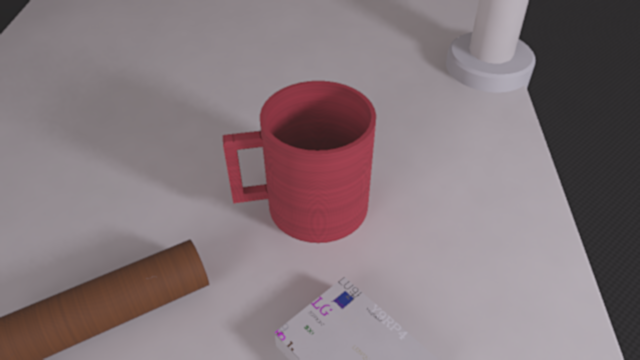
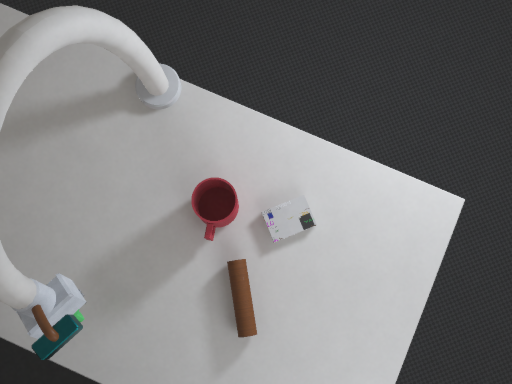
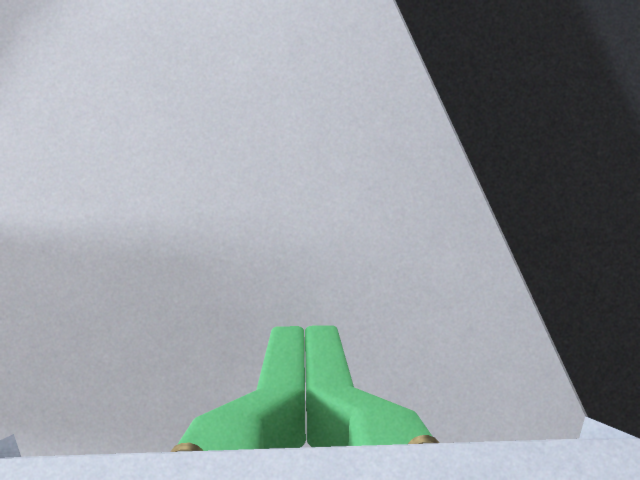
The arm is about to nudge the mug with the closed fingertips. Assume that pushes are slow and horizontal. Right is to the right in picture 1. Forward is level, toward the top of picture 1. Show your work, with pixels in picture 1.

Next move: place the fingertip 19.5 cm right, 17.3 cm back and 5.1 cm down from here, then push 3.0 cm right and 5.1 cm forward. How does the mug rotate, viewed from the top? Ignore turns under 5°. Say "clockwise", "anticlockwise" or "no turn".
Center of mass: [310, 170]
Path: [210, 180] to [257, 132]
Looking along the push, its line passes 4.3 cm left of the center of mass.
Pushing on the left turns it clockwise.
Answer: clockwise
